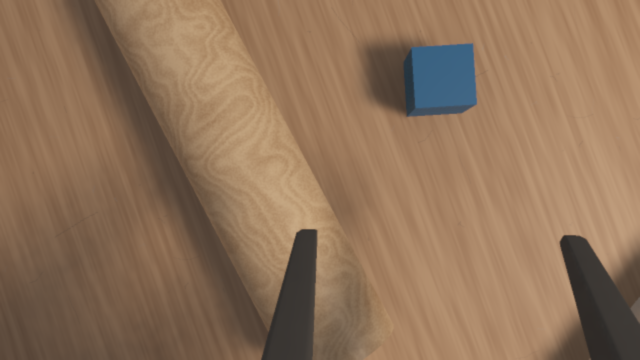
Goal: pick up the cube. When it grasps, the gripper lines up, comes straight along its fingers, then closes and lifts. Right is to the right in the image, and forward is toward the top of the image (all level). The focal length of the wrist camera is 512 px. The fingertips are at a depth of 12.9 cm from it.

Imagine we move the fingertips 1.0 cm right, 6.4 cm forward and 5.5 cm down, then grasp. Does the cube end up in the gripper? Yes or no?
Yes
